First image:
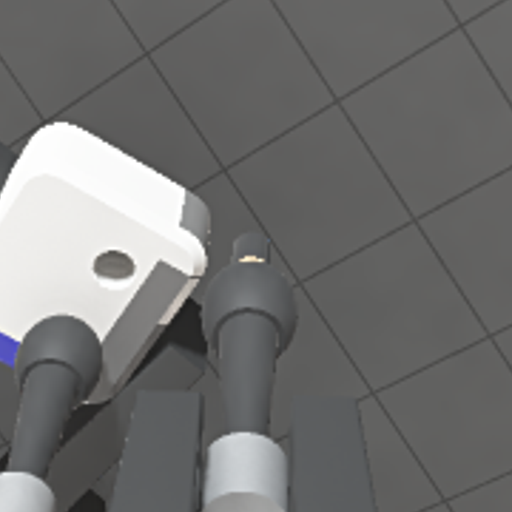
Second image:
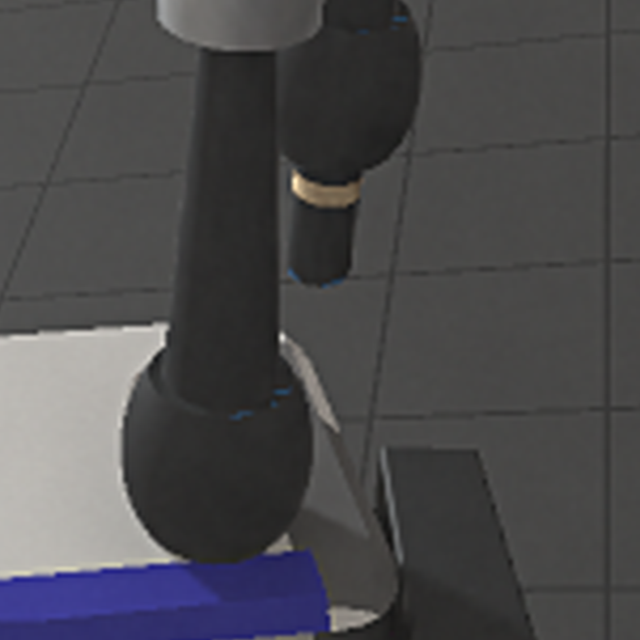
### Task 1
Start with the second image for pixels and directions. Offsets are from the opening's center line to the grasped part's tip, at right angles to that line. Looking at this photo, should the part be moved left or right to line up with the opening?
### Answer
It should be moved left.

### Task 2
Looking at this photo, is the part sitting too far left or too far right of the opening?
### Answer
It's sitting too far right.

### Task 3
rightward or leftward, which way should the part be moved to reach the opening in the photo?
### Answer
leftward

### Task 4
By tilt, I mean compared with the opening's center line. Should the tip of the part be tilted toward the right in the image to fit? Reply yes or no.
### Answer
yes

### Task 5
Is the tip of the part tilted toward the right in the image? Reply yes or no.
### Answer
no

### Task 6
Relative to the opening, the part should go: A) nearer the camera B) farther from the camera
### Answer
A

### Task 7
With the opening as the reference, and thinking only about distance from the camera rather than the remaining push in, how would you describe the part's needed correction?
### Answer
Closer to the camera

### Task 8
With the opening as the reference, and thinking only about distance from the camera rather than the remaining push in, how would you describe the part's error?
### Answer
Further from the camera than the target
